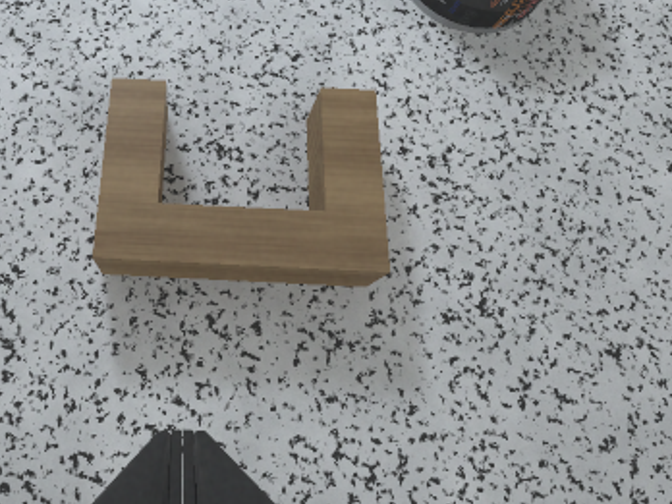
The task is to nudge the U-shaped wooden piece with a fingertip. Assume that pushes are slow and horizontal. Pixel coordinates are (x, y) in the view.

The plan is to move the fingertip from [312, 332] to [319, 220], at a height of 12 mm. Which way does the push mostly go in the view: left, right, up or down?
up

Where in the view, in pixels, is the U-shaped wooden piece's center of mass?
[238, 200]

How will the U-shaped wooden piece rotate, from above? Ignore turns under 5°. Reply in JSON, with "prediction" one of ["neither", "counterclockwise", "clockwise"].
{"prediction": "counterclockwise"}
